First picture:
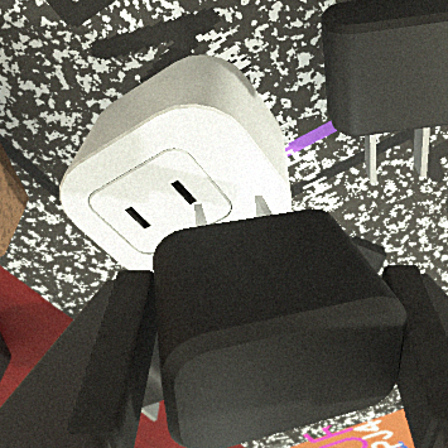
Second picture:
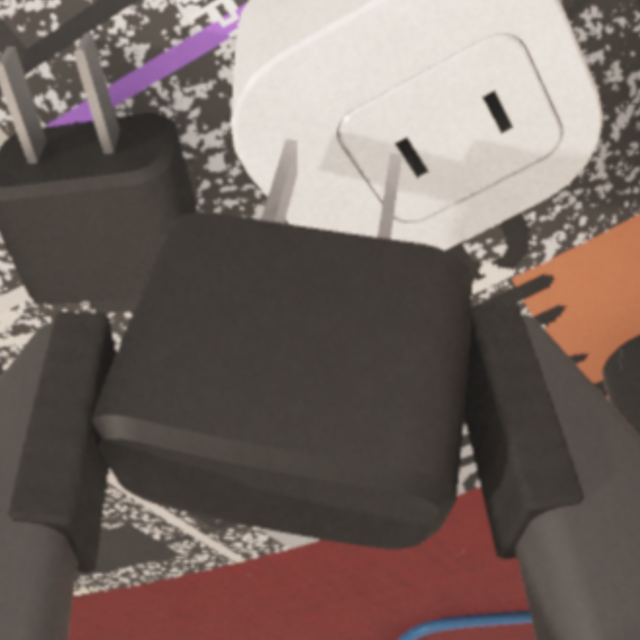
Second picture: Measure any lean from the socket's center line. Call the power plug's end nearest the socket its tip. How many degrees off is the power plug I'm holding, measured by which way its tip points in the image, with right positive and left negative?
15.8°

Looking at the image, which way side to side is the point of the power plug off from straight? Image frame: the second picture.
Right

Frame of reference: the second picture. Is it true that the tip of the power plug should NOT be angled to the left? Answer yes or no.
no

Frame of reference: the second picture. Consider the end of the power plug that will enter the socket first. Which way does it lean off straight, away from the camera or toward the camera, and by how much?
Toward the camera, 4.7°

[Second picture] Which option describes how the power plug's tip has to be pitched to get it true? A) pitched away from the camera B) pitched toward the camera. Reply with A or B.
A

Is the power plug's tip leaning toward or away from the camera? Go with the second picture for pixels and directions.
It's leaning toward the camera.

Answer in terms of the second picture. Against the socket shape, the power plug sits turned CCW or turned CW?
CW

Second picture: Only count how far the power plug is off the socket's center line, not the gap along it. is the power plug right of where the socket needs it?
no

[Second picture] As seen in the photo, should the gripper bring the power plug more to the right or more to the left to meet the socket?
It should bring it more to the right.
